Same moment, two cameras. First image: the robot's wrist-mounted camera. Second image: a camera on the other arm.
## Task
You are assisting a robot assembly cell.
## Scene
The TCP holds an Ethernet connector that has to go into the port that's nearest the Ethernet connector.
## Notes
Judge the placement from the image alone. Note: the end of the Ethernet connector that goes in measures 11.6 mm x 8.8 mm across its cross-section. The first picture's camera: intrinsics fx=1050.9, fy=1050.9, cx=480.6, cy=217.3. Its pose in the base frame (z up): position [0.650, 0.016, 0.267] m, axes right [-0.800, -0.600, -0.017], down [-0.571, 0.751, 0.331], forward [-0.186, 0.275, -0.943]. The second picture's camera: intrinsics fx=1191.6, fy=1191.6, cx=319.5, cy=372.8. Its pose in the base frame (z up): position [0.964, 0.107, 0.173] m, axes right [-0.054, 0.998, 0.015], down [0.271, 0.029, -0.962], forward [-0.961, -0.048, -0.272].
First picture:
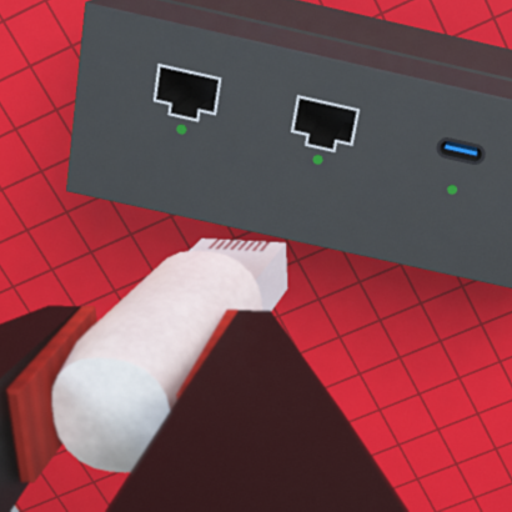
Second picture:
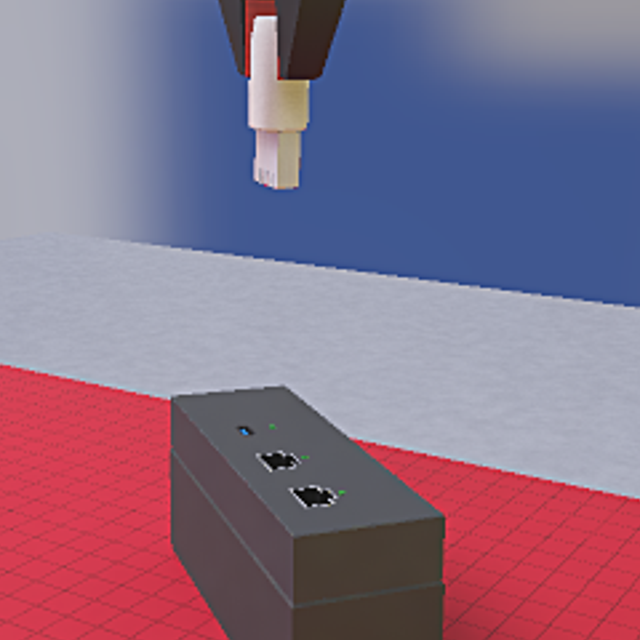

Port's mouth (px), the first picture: (325, 120)
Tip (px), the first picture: (245, 262)
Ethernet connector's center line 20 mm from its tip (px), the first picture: (193, 322)
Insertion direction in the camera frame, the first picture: [0.02, -0.33, 0.94]
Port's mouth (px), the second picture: (276, 461)
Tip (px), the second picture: (276, 184)
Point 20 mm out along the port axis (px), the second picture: (276, 393)
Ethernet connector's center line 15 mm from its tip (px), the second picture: (278, 127)
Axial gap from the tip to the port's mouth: 78 mm
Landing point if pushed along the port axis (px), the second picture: (275, 459)
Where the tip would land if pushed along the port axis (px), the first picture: (331, 122)
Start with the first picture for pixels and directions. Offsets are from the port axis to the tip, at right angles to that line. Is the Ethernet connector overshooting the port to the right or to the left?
right
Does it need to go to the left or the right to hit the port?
left
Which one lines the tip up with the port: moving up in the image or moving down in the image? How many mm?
0 mm
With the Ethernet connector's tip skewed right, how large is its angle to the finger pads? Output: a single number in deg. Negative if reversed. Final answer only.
+5
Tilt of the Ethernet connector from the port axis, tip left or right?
Right
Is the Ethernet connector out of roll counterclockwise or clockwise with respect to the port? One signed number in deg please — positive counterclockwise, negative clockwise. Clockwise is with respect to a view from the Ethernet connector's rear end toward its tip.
+12
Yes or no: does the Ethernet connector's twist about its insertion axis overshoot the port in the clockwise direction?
No
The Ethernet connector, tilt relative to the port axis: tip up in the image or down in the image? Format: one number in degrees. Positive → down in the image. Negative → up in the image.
+1
